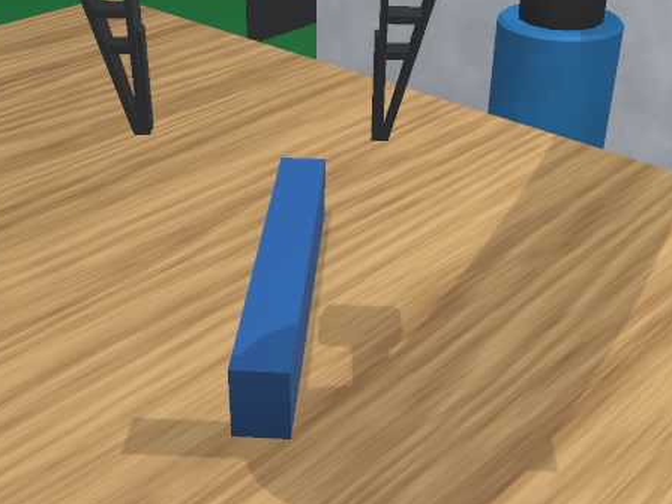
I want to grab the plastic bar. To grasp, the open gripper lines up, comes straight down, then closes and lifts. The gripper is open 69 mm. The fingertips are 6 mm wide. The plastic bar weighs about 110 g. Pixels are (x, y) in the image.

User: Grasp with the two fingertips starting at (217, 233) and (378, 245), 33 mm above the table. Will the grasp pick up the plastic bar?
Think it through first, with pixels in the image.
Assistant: Way in: clear.
Between the pads: nothing. They close 3 mm short of it.
Answer: No
